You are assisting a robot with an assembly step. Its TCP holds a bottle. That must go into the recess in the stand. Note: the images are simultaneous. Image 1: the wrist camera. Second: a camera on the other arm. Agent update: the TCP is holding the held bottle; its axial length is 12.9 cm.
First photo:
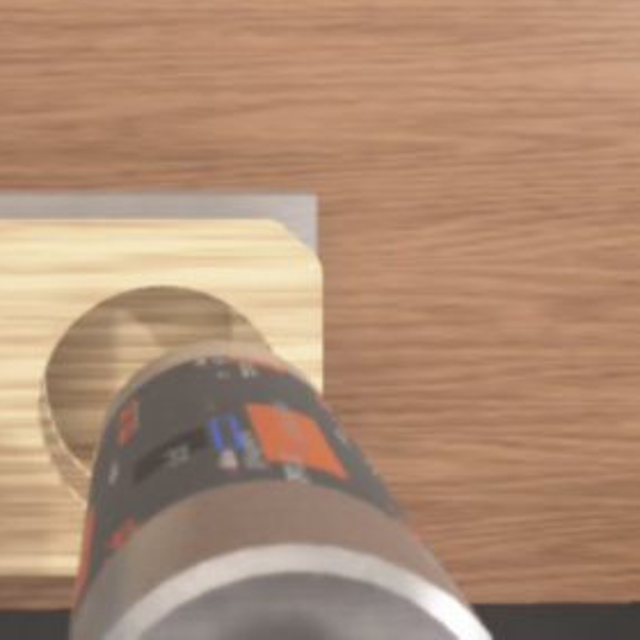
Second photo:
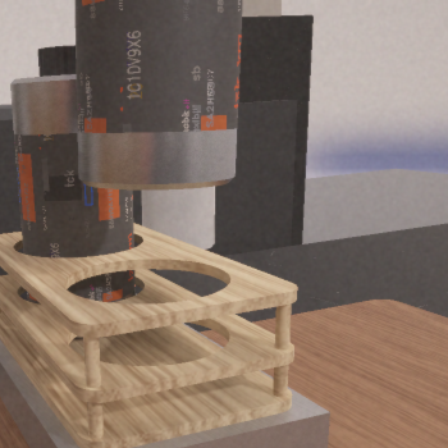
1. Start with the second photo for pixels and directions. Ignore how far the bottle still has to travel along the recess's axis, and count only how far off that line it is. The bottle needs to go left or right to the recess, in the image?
Left
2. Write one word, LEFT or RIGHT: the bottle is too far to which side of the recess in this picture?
RIGHT
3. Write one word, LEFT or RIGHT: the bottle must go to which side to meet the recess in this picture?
LEFT
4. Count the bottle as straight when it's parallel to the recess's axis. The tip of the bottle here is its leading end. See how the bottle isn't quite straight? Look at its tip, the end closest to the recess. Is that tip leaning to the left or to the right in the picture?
Left
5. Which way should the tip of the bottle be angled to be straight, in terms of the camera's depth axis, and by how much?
Away from the camera, 2°
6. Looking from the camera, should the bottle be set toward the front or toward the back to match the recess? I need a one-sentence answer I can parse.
It should be set toward the back.
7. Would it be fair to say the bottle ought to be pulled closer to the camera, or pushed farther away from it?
pushed
